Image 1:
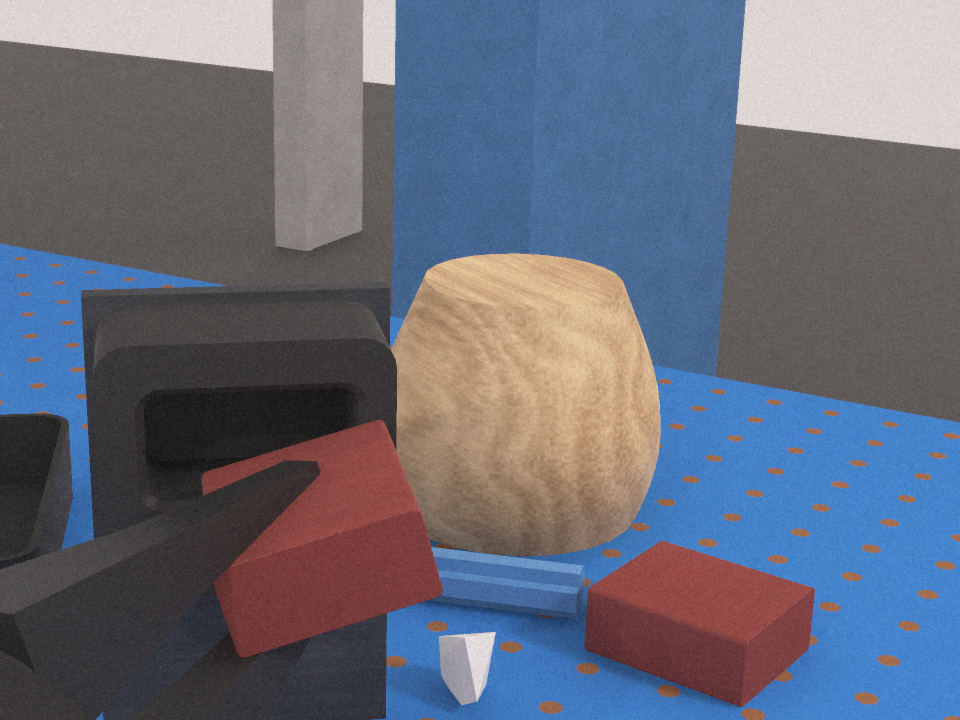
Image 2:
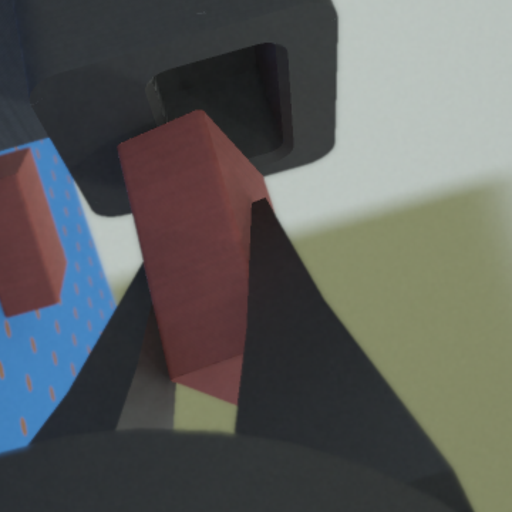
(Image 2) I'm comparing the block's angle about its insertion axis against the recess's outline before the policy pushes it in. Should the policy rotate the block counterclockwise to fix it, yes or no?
No.
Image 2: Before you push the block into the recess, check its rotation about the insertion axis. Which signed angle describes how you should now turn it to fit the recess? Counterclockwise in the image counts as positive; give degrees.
-15.3°
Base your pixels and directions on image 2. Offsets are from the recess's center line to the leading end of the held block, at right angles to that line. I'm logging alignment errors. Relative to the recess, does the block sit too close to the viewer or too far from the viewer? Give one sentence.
It sits too far from the viewer.
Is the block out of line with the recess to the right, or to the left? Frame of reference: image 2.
left
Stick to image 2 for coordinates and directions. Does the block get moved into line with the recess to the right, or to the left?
right
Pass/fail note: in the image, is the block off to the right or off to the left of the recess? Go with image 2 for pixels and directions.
Off to the left
